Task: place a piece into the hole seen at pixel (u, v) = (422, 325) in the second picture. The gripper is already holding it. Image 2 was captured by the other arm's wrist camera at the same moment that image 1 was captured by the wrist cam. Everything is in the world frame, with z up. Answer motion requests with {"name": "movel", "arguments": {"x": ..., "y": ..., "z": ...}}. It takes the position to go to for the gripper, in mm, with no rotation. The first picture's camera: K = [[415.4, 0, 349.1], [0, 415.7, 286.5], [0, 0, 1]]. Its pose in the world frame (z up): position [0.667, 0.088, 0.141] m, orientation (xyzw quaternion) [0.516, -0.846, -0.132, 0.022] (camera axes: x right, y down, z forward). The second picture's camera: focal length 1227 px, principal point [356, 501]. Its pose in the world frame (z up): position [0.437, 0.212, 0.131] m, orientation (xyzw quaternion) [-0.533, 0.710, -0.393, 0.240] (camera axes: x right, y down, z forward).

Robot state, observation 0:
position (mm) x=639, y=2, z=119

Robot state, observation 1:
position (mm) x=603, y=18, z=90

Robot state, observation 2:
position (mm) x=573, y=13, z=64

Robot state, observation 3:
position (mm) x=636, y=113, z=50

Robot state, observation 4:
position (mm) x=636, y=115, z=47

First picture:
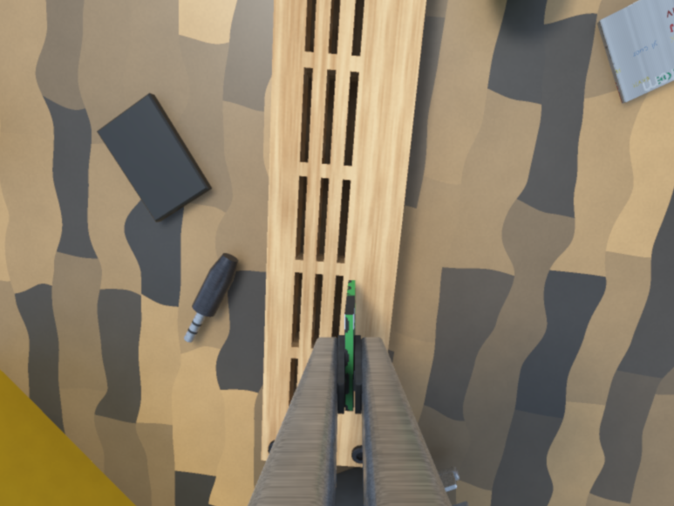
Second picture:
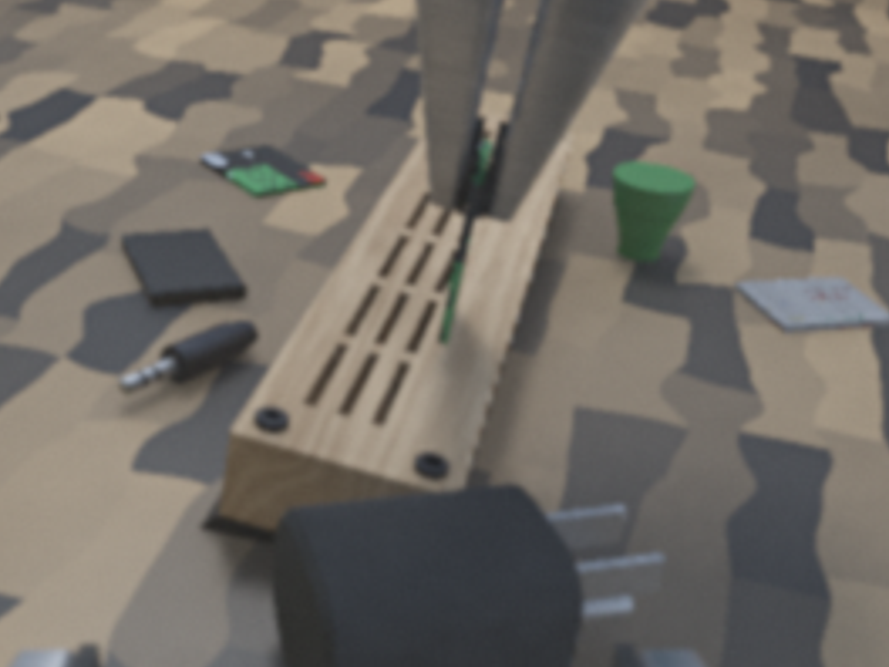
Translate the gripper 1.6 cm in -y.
{"name": "movel", "arguments": {"x": 636, "y": 99, "z": 47}}

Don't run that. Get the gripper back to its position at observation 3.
{"name": "movel", "arguments": {"x": 636, "y": 113, "z": 50}}
